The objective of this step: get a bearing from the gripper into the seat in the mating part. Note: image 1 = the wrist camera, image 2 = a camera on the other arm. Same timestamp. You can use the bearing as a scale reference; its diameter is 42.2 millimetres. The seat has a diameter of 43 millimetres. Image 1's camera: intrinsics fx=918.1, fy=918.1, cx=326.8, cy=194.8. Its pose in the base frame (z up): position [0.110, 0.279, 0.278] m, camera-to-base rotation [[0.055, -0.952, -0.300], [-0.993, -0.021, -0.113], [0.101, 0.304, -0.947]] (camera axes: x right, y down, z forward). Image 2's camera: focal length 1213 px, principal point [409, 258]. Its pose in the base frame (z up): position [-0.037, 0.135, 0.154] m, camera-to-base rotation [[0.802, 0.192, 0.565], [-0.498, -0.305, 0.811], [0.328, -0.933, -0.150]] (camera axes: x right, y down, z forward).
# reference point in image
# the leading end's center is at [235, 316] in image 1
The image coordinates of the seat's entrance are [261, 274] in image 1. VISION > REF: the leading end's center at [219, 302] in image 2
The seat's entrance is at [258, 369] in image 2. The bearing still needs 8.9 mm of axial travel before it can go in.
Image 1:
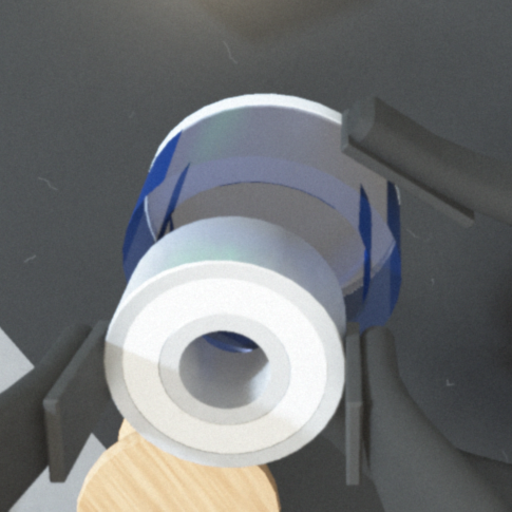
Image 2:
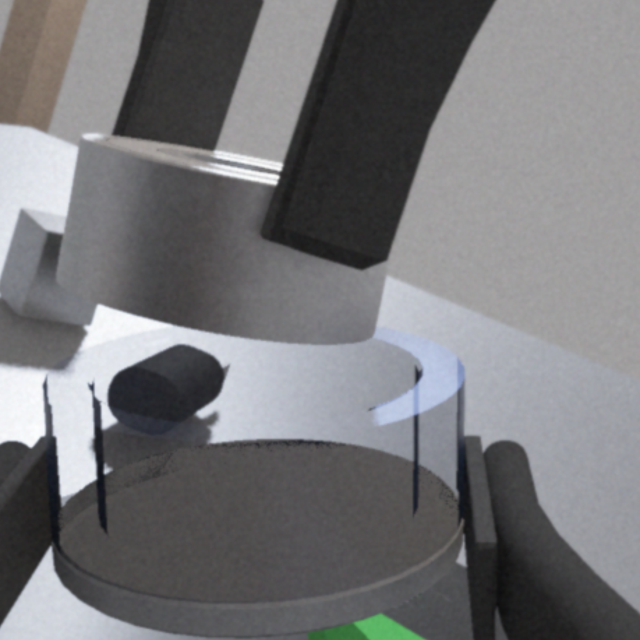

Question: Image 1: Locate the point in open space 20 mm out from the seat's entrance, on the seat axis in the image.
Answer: [248, 345]
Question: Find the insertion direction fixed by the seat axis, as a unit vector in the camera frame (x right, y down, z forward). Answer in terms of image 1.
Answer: [0.05, -0.57, 0.82]
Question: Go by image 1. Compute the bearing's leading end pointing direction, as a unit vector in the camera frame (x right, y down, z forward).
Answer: [0.01, -0.38, 0.92]
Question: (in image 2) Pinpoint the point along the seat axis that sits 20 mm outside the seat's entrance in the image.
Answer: [254, 221]
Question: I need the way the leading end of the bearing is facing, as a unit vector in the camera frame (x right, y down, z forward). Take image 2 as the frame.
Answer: [-0.20, 0.97, 0.11]
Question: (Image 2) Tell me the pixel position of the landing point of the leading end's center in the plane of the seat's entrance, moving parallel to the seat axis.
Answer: [220, 366]
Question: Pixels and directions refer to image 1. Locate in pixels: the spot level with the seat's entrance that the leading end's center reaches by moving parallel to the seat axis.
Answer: [241, 286]
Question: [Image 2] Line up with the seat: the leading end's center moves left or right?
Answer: Right
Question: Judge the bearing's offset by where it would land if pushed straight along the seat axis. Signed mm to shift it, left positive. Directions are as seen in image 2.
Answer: -4.9 mm
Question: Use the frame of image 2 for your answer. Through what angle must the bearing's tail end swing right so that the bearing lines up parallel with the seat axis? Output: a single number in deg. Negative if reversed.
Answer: -12
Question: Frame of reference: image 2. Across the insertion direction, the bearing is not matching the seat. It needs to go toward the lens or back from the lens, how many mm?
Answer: Toward the lens, 2.1 mm.
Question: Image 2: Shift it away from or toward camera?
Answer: Toward
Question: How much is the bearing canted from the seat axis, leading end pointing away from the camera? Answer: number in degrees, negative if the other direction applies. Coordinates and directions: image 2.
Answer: -3
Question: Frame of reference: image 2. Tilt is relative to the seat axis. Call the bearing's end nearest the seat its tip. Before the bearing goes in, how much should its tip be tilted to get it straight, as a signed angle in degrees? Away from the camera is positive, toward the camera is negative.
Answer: +3°
